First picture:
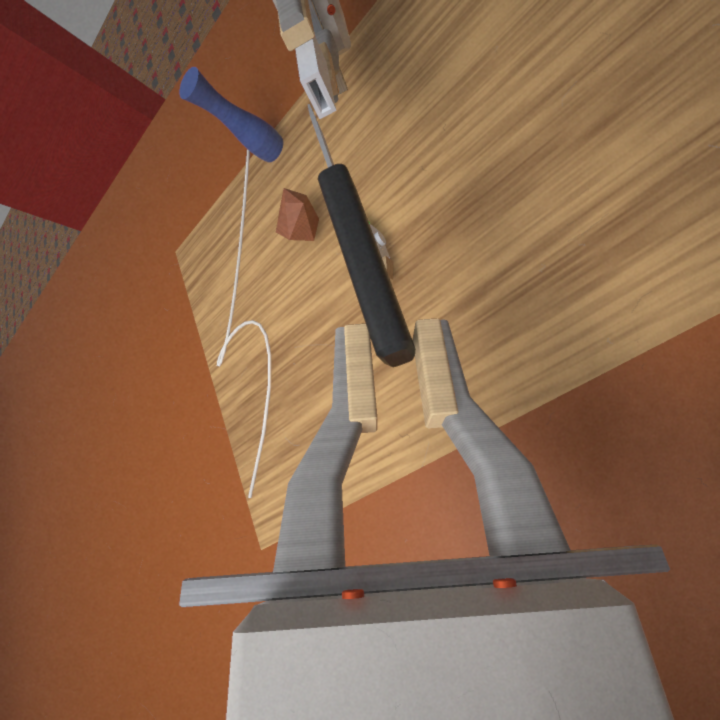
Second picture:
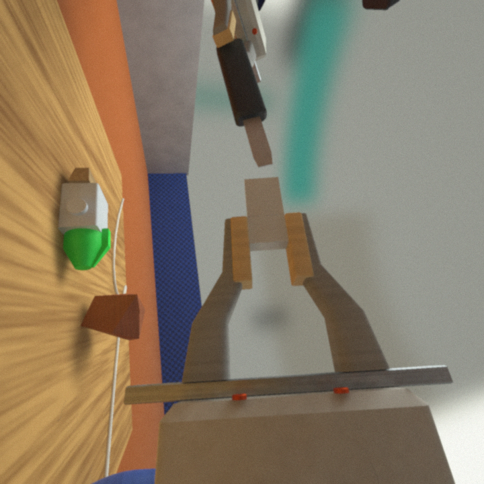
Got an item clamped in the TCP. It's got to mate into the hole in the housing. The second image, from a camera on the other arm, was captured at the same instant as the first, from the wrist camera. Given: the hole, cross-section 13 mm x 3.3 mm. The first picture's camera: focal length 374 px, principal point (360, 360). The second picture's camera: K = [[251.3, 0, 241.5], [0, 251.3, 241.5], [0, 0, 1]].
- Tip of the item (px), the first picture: (312, 112)
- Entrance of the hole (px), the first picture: (319, 96)
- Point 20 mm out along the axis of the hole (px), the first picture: (324, 124)
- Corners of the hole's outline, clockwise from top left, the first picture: (309, 84), (315, 80), (328, 107), (322, 111)
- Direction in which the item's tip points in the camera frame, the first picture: [-0.29, -0.91, 0.30]
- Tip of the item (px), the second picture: (265, 165)
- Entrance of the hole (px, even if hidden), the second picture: (261, 183)
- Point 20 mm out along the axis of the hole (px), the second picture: (257, 157)
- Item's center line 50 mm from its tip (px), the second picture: (247, 107)
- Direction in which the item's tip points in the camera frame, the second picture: [0.20, 0.90, -0.38]
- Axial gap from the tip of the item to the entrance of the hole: 16 mm
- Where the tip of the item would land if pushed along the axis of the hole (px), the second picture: (268, 186)
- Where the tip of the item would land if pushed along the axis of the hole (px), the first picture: (308, 90)
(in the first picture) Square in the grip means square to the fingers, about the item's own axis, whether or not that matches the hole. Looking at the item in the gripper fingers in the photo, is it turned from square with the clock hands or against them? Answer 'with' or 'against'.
against
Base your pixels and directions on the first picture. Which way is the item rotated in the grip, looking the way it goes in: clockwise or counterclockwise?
counterclockwise
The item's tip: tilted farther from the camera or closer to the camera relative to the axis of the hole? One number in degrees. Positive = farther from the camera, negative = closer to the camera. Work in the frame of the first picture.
-6
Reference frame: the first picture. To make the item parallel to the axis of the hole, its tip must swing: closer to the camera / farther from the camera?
Farther
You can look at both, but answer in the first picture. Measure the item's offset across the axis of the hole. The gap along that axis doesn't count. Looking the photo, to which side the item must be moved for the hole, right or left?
Right
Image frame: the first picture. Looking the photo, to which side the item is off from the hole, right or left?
Left
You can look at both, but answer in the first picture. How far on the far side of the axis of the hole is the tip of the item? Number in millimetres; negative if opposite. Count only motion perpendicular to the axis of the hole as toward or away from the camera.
-3
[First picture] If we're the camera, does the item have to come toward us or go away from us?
away from us
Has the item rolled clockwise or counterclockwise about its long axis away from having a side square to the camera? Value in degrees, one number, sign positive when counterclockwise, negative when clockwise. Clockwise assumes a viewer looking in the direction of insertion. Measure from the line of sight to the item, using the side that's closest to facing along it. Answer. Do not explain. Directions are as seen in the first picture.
5
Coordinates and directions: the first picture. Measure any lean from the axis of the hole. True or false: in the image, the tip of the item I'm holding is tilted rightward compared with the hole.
False
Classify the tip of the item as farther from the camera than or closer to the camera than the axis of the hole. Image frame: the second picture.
Farther
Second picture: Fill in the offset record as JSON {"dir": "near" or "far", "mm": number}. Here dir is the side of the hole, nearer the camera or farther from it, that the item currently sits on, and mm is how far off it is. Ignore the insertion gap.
{"dir": "far", "mm": 3}
